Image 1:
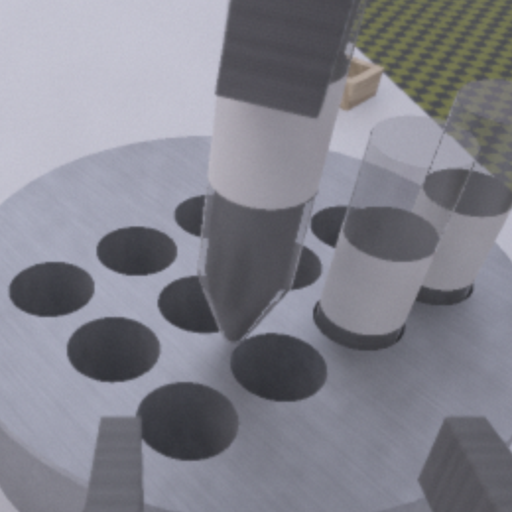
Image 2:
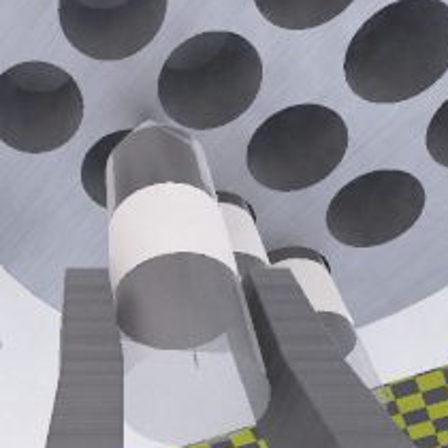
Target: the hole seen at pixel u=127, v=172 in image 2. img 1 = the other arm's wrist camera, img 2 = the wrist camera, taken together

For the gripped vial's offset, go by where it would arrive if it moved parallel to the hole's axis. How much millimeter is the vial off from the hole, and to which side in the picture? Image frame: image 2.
8 mm to the right
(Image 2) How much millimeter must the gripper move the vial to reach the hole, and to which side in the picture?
8 mm to the left
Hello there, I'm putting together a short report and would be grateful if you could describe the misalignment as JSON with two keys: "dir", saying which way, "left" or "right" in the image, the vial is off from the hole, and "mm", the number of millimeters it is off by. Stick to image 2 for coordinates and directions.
{"dir": "right", "mm": 8}
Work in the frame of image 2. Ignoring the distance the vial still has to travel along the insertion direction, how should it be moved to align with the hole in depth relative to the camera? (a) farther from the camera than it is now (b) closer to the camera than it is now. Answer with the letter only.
a
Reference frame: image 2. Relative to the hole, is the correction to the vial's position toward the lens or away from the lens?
Away from the lens
